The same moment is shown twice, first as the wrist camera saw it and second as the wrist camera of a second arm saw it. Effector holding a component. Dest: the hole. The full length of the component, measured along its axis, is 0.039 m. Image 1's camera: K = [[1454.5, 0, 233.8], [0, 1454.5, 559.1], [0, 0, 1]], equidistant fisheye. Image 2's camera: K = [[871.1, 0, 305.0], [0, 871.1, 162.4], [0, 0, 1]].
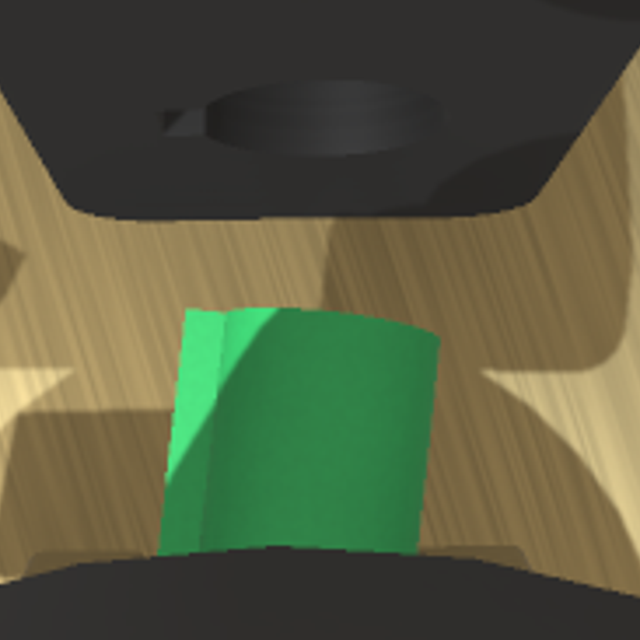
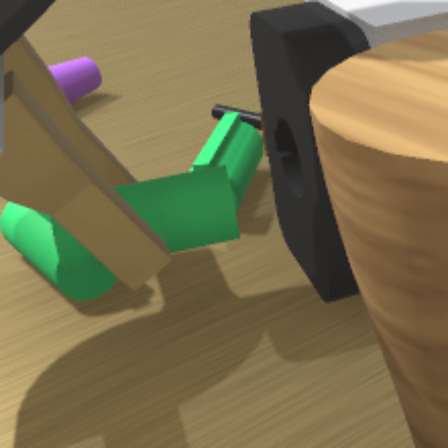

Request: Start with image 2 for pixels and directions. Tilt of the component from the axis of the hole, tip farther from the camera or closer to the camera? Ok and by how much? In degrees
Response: closer, 7°
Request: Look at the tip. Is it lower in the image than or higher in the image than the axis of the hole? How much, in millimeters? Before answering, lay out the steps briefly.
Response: Tip at (232, 201), hole at (289, 157)
Gap along the axis ≈ 15.0 mm
Pushed straight in, it lands at (294, 186)
Its miss has a component of 29.2 px down in the image
Scale that way ≈ 4.29 px/mm
Offset = 29.2 / 4.29 = 6.8 mm
=> lower, 6.8 mm
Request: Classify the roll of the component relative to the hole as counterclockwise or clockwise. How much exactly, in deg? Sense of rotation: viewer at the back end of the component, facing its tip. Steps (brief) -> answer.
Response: Across its tip, its midline runs from (226, 167) to (238, 234)
Matched to the hole, that would run from (226, 167) to (238, 234)
So it's rolled about 0°
=> 0°
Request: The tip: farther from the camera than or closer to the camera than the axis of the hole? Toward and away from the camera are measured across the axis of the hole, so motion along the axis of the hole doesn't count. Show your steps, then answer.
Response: Image 2: tip at (232, 201), hole at (289, 157)
Image 1: tip at (331, 329), hole at (322, 120)
Let g be the gap along the axis, d the offset away from image 2's camera, and s the offset downward in image 2
s ≈ 6.8 mm
In image 2 it looks 15.1 mm out along the axis: 0.98 g + 0.22 d = 15.1
In image 1 it looks 0.3 mm across the axis (right is positive): -0.92 d + 0.38 s = 0.3
Solving: g = 14.9 mm, d = 2.5 mm
=> farther
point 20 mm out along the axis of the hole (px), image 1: (328, 379)
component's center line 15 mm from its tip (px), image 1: (310, 517)
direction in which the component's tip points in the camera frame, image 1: [0.11, -0.99, -0.01]
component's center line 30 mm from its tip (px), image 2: (102, 228)
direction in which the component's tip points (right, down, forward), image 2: [0.97, -0.20, 0.12]
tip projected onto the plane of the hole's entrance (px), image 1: (327, 147)
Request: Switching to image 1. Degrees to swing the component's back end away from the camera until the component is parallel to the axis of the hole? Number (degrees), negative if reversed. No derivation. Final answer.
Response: -1
